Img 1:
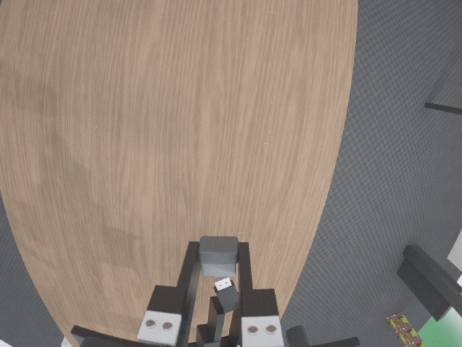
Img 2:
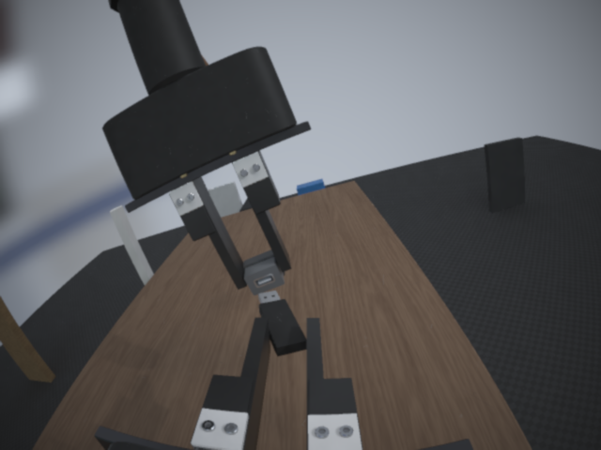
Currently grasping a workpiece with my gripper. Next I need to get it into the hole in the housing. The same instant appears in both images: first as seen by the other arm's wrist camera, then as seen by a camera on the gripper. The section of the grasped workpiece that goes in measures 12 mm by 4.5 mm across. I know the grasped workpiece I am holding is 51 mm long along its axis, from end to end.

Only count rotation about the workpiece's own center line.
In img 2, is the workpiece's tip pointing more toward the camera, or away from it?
away
